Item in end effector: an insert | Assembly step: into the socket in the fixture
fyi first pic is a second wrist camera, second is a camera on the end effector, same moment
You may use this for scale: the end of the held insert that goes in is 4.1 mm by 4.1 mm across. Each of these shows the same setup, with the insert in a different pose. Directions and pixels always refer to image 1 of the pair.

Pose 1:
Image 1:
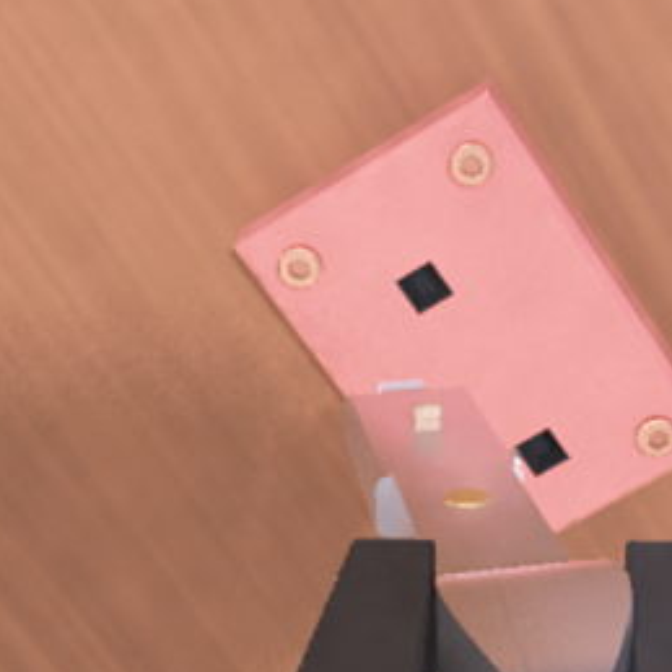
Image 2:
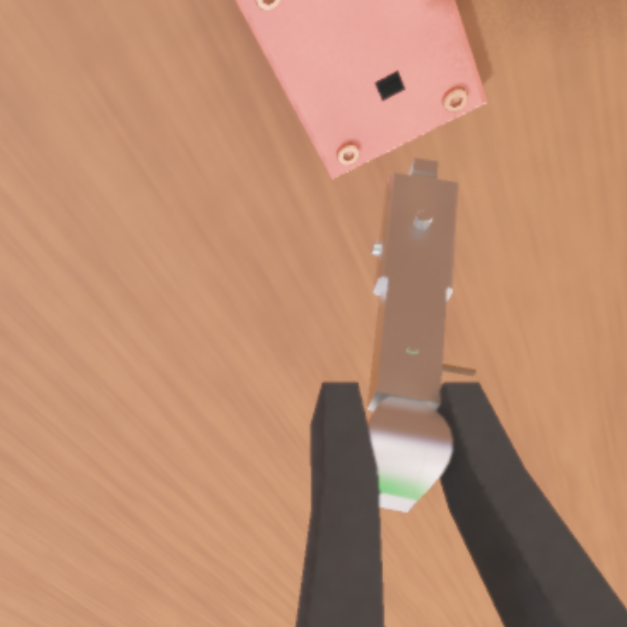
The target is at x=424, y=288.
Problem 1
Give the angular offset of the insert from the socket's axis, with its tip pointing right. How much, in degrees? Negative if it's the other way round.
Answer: -11
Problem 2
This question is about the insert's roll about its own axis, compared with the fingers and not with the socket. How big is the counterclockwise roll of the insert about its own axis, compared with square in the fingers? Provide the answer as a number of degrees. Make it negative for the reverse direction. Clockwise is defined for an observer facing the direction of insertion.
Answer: 1
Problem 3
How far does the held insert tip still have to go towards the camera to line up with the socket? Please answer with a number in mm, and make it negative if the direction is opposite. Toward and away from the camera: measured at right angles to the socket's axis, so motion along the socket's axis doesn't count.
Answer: 0.0
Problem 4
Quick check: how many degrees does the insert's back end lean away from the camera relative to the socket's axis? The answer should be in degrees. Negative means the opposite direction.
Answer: -13
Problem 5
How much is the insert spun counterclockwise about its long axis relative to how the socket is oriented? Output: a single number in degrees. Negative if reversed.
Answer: -33
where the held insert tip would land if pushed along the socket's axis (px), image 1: x=424, y=288
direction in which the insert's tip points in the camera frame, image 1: [-0.24, -0.14, 0.96]
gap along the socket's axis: 27.1 mm

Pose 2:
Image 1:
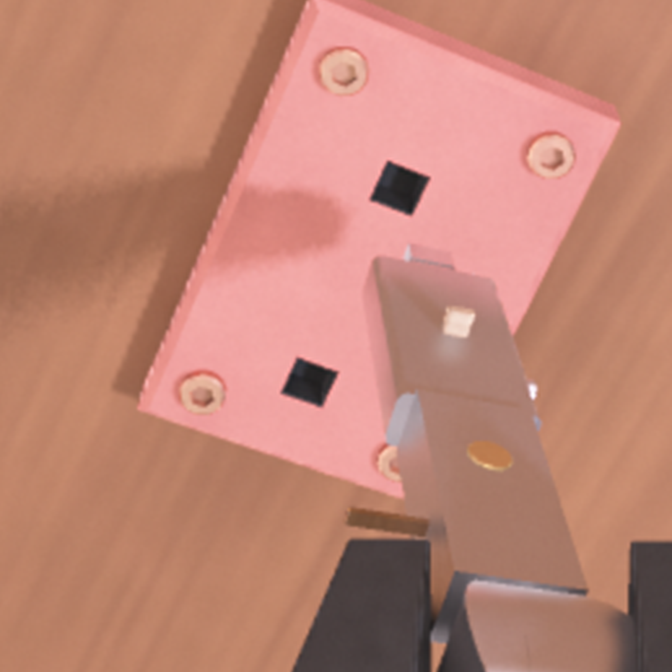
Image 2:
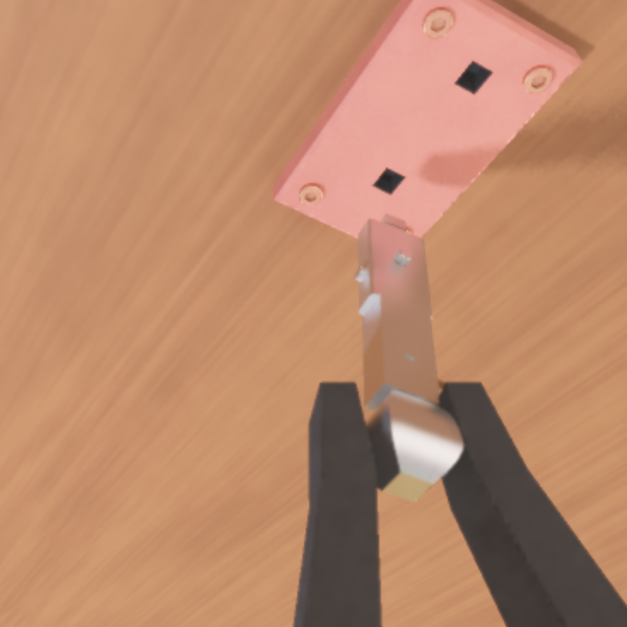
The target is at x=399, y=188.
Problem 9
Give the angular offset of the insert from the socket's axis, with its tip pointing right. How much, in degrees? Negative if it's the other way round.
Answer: -6
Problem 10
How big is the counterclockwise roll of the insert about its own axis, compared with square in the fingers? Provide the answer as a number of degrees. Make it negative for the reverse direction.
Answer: -18
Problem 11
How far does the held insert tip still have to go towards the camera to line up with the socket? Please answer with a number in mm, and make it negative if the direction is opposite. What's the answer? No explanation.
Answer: 0.8
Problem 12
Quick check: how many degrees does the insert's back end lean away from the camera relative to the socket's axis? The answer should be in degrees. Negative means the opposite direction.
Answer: 2
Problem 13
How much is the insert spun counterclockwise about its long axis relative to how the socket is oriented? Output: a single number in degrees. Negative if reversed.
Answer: 7
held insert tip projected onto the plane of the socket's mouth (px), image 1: x=420, y=195
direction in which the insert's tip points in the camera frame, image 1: [-0.20, -0.41, 0.89]
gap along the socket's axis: 16.4 mm

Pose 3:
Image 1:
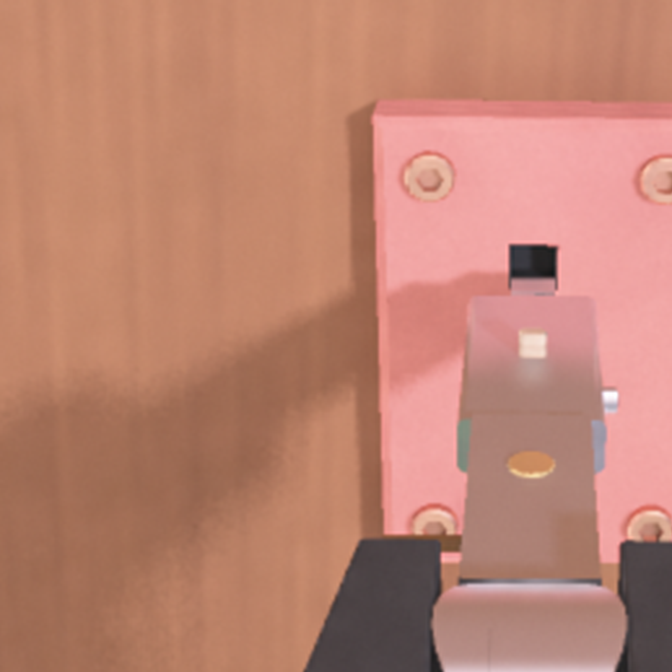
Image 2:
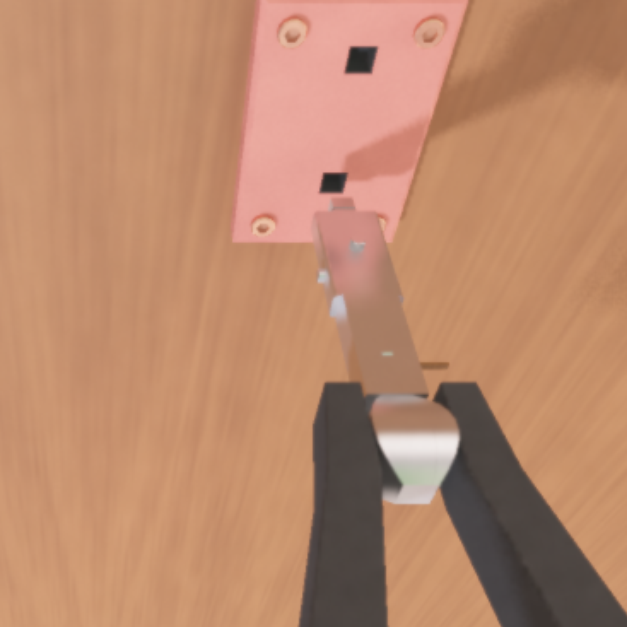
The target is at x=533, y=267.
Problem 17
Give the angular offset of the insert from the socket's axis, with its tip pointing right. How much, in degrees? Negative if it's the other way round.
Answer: 0
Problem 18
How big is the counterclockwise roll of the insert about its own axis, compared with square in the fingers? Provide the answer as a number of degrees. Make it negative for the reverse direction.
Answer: 0
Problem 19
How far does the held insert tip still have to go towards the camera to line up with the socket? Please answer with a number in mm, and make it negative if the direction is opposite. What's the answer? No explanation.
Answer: 0.0
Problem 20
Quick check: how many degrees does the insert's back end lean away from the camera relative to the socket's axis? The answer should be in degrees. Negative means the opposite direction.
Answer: 0
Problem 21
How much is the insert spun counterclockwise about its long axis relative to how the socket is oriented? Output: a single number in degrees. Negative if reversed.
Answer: 0
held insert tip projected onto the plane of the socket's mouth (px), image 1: x=533, y=267
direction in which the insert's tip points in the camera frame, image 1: [-0.02, -0.35, 0.94]
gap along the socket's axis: 7.2 mm

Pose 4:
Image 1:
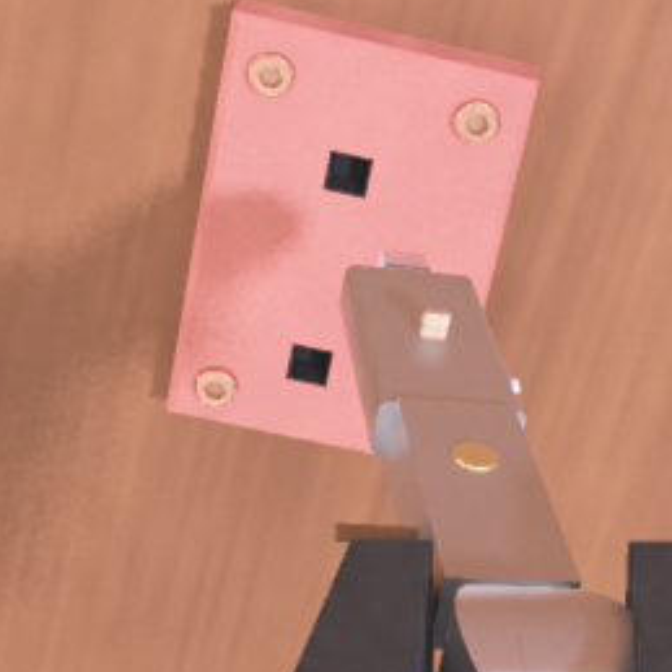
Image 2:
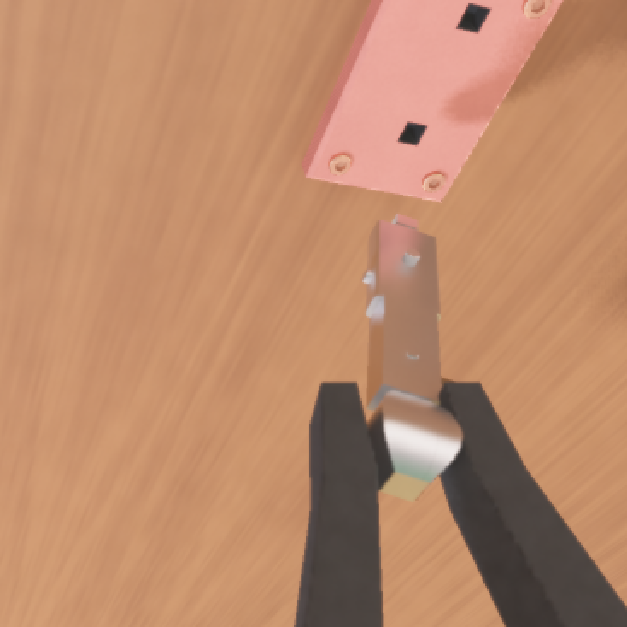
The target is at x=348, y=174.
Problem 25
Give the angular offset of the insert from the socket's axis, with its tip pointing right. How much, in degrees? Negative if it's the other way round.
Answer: -15
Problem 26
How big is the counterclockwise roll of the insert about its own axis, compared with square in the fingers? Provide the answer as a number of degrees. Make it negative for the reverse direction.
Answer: -12
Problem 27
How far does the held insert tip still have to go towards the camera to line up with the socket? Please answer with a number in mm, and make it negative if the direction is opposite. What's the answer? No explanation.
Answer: -4.7
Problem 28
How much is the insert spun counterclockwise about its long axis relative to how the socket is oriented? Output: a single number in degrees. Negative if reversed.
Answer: 1
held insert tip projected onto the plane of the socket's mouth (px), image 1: x=427, y=159
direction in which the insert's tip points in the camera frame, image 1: [-0.24, -0.41, 0.88]
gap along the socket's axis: 28.8 mm

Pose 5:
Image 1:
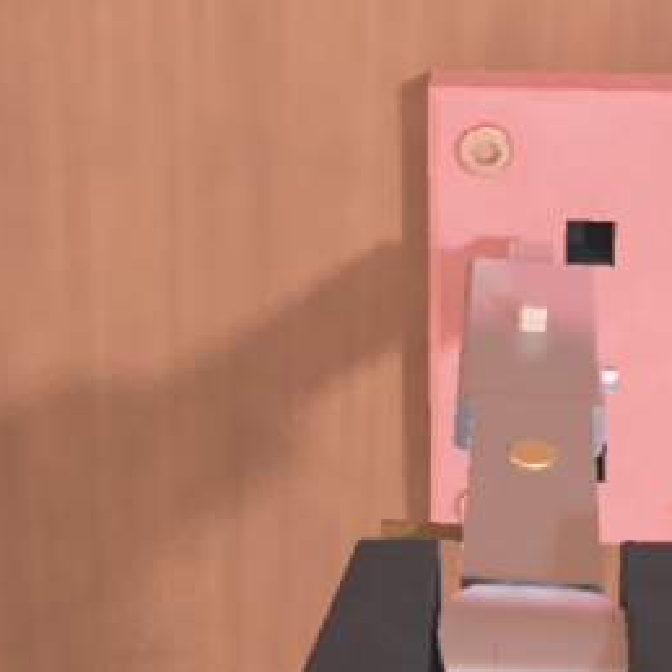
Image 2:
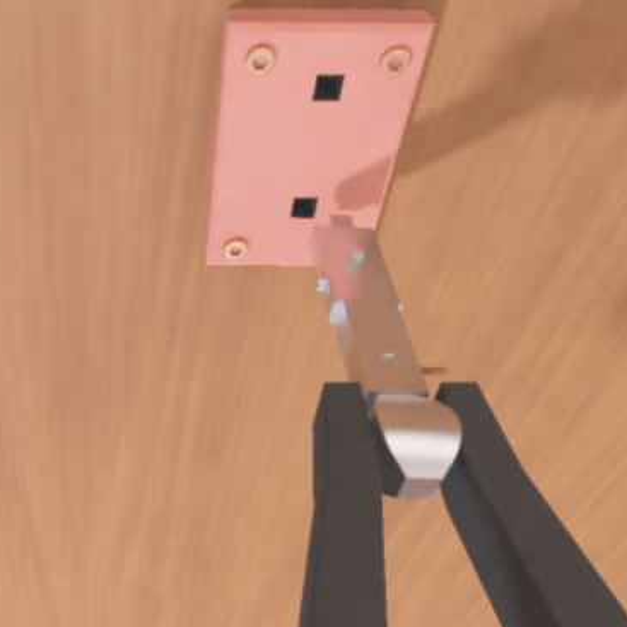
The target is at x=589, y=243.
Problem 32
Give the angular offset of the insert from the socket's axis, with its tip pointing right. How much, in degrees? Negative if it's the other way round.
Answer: 0
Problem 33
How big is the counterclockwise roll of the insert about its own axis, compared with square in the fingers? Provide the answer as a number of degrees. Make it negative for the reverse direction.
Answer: -4
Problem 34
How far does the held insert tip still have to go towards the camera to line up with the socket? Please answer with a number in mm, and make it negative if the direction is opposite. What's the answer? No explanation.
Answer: -0.5
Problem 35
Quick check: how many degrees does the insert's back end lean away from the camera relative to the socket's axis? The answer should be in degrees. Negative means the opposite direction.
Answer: 4
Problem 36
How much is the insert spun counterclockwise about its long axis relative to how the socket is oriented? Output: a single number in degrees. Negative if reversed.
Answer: -3
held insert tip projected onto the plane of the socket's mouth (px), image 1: x=530, y=240
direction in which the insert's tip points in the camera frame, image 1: [-0.02, -0.42, 0.91]
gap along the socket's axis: 4.7 mm

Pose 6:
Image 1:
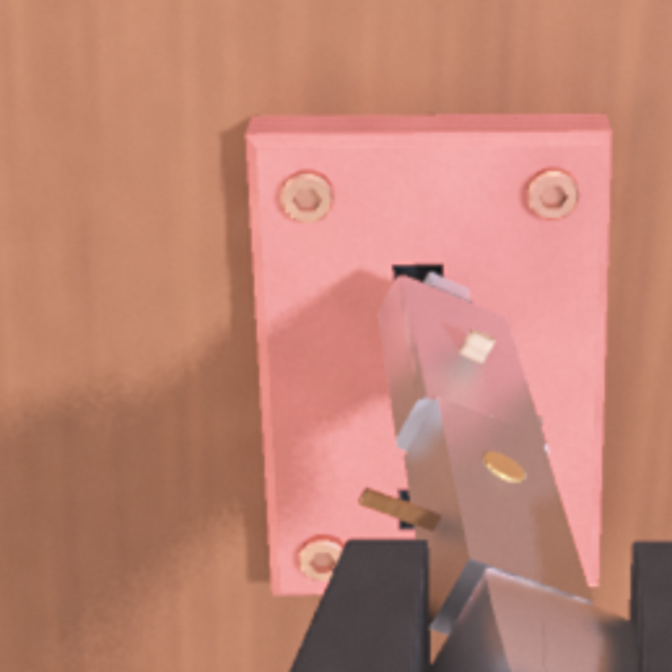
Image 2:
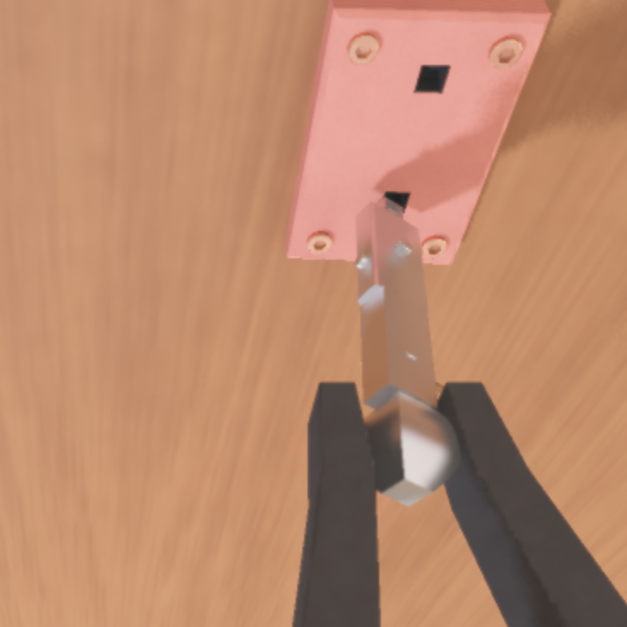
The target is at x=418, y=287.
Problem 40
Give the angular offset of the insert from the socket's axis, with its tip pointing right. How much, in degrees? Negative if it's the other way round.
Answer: -5
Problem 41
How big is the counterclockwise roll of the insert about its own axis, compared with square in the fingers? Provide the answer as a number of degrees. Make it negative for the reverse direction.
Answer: -28
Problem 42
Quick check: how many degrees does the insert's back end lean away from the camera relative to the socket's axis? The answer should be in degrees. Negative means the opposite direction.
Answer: 0
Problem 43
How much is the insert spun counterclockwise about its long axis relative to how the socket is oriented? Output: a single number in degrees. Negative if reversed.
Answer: -28
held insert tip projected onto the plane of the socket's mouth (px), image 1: x=439, y=287
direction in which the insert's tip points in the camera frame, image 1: [-0.17, -0.35, 0.92]
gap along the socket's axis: 2.2 mm
